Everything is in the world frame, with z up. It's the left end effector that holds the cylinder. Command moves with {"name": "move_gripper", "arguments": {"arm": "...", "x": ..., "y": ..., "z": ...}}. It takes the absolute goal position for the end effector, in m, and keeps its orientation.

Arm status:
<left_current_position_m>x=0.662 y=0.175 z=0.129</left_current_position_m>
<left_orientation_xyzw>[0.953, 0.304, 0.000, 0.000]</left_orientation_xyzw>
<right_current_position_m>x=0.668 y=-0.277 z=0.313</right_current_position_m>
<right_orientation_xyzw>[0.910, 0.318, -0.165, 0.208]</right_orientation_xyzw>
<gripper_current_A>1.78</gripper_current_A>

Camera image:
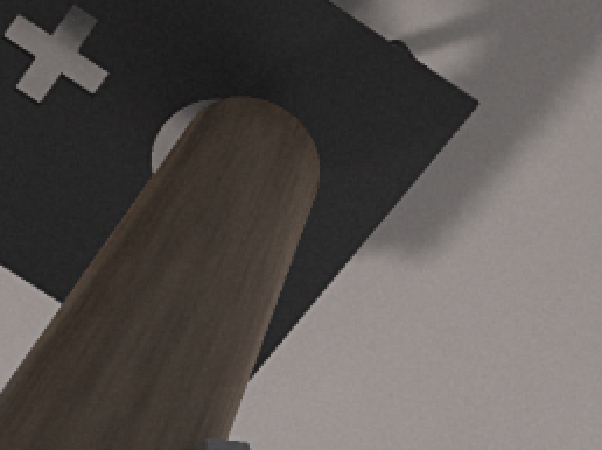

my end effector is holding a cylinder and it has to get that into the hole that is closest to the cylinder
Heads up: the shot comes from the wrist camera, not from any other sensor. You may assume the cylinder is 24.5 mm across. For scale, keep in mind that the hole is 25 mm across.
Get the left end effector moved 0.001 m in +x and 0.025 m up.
{"name": "move_gripper", "arguments": {"arm": "left", "x": 0.663, "y": 0.175, "z": 0.154}}

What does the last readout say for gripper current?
1.78 A
